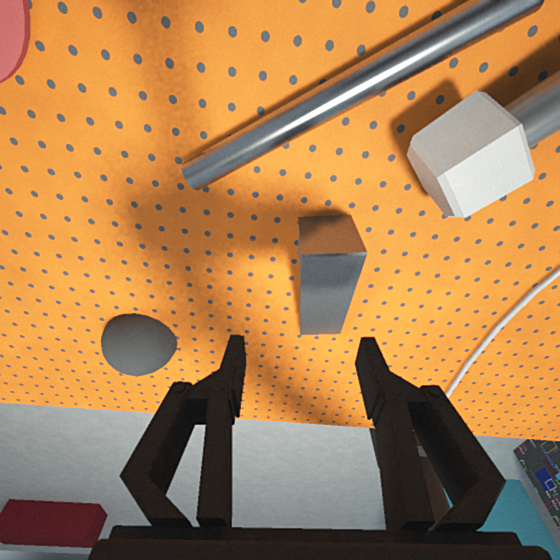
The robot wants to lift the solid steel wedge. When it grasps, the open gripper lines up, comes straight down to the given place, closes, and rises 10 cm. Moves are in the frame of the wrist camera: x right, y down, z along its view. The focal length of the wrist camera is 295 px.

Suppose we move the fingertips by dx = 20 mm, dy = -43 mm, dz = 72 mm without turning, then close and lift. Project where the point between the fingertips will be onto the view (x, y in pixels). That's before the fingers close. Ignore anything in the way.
(321, 267)

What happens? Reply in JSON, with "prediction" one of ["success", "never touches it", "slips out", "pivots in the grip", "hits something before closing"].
{"prediction": "success"}

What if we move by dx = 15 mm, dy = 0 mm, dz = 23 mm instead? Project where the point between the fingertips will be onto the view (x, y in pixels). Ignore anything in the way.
(324, 340)

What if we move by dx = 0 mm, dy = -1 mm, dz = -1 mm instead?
(301, 348)

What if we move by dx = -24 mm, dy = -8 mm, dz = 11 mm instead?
(255, 329)

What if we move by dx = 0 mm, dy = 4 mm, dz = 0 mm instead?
(301, 356)

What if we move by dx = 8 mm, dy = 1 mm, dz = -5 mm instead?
(319, 353)

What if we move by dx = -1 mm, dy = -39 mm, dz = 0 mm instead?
(299, 271)

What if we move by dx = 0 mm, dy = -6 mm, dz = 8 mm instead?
(299, 334)

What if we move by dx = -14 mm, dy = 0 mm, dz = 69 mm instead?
(274, 327)
